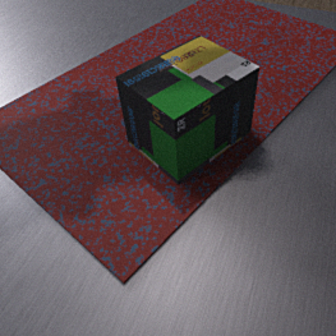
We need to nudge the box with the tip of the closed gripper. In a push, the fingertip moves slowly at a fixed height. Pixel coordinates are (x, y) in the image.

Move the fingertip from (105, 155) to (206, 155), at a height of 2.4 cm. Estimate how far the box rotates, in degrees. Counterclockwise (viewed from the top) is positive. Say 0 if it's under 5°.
28
